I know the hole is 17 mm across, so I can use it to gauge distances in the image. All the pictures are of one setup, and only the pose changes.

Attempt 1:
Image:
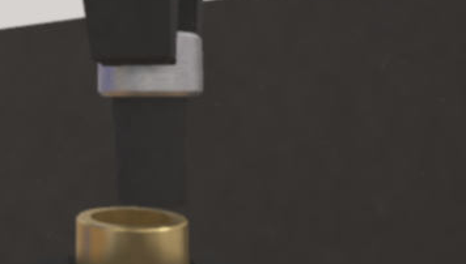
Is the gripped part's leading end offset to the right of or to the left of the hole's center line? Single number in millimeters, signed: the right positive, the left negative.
+4.4
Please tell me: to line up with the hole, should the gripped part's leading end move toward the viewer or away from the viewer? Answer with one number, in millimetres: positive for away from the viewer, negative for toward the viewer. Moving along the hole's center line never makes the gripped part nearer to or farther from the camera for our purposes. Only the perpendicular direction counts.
-4.9
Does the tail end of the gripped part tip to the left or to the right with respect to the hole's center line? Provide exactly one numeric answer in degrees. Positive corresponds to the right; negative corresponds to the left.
0
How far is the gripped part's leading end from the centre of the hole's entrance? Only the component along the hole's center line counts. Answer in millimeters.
2.6 mm

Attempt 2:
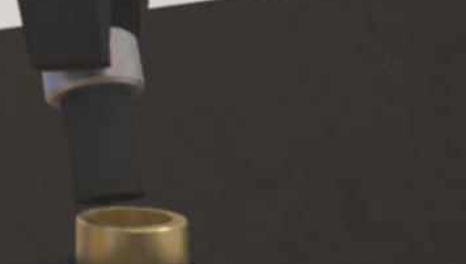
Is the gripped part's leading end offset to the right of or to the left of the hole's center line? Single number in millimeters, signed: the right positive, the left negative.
-4.2
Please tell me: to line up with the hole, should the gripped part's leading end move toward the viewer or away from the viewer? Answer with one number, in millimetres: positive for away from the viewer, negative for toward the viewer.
-0.8
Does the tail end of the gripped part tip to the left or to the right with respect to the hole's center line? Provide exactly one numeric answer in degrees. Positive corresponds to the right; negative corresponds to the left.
-8
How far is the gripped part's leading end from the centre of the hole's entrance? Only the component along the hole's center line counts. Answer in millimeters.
3.4 mm

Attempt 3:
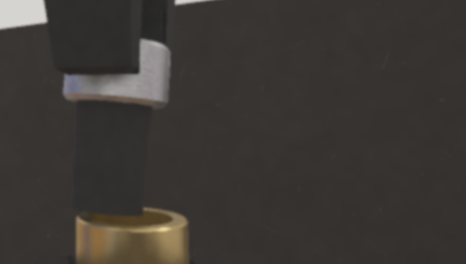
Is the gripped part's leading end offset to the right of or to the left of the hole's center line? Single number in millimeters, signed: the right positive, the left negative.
-5.0
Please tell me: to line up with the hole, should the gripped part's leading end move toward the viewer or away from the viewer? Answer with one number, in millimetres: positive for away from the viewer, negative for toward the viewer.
-1.3
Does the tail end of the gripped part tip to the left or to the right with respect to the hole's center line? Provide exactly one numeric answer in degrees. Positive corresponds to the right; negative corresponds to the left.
+5
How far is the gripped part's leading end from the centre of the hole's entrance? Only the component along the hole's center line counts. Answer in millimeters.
1.0 mm

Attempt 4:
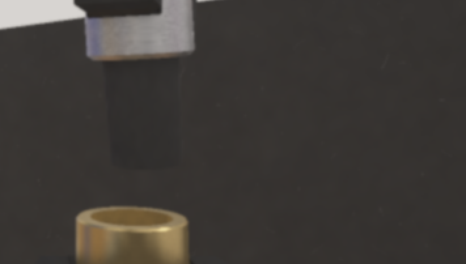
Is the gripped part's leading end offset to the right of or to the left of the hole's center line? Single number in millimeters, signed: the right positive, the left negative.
+3.4
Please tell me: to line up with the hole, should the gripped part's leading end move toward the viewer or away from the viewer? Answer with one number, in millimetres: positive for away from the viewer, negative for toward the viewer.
-2.9
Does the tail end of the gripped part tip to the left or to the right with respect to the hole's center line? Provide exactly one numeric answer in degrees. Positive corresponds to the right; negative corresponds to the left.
-2
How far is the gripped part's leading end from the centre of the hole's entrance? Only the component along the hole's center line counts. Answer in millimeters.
11.0 mm

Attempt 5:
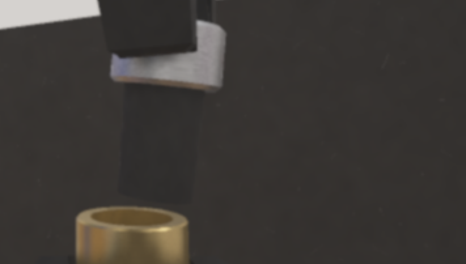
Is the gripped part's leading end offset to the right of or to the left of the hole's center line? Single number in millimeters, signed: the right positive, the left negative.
+4.8
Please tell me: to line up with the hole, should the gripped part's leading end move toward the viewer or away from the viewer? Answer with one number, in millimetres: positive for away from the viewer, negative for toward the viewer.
+1.5
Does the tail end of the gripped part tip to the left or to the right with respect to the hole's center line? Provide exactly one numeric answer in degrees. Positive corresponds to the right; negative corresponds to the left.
+6
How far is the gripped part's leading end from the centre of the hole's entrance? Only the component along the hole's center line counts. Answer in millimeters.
4.6 mm

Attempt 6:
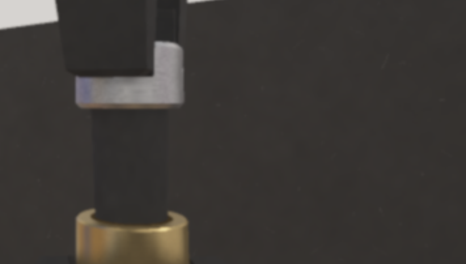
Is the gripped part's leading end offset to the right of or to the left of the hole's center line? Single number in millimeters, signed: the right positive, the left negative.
0.0
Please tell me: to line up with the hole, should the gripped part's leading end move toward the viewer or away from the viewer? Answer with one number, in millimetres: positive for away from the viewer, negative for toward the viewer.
0.0
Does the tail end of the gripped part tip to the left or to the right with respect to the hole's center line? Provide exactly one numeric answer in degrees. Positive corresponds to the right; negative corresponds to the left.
0
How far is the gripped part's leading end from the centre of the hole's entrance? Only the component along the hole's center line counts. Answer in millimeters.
0.1 mm

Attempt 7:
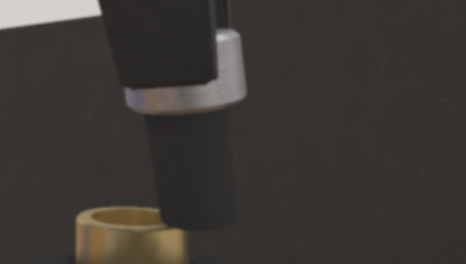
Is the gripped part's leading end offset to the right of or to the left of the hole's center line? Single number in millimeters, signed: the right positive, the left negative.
+13.4
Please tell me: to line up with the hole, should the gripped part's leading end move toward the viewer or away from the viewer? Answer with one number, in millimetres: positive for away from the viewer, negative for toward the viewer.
+4.2
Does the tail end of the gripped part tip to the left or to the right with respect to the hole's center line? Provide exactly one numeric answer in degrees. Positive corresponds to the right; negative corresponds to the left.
-5
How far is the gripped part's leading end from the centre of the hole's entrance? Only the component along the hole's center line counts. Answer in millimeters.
1.6 mm

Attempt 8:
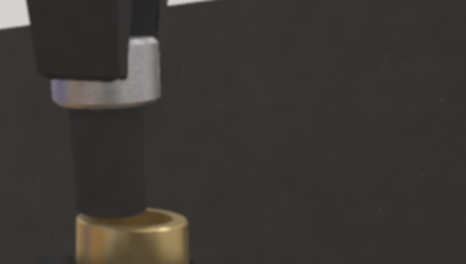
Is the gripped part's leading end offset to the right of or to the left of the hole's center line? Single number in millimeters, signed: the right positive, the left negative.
-4.2
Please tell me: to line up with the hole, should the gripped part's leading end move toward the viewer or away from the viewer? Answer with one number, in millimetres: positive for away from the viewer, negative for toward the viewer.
-1.7
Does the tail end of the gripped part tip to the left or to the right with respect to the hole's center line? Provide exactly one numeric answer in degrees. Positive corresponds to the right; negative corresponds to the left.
-2
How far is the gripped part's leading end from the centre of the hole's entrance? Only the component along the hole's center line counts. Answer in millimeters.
1.7 mm
